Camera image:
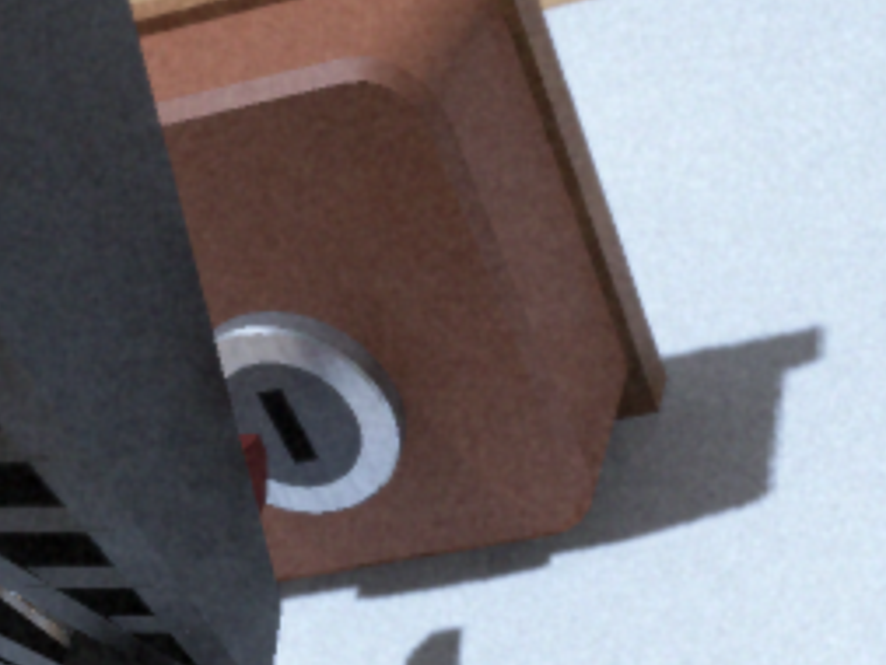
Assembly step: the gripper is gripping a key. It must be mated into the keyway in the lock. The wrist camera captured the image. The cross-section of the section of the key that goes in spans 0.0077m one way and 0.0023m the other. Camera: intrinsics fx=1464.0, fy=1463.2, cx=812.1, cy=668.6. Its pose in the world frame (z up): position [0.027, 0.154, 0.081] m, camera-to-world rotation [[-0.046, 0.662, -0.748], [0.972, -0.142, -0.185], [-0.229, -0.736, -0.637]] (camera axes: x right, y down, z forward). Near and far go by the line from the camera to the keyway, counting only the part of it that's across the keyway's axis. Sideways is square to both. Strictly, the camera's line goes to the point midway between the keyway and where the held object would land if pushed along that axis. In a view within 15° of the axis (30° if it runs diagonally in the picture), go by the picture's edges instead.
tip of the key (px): x=250, y=443
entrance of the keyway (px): x=288, y=426
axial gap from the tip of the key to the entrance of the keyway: 8 mm
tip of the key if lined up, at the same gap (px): x=261, y=473
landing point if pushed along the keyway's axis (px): x=278, y=397
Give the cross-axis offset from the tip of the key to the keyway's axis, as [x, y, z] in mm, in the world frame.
[0.0, -0.5, -3.1]
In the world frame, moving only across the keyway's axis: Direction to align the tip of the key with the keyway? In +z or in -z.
-z
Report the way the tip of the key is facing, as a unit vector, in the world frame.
[-0.99, -0.02, 0.12]
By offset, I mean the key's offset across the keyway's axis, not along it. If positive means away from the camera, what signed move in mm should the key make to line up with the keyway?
+2 mm
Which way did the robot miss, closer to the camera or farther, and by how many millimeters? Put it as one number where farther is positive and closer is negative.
-2 mm
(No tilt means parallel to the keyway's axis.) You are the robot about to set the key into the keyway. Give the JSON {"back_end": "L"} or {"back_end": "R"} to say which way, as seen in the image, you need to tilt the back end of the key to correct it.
{"back_end": "L"}
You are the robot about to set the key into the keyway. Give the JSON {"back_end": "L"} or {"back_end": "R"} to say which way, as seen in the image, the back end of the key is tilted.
{"back_end": "R"}
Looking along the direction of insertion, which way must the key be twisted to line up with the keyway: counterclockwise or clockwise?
counterclockwise
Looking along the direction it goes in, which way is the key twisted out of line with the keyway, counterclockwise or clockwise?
It's twisted 13° clockwise out of line.
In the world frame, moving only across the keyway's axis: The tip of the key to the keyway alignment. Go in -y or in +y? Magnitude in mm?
-y, 1 mm
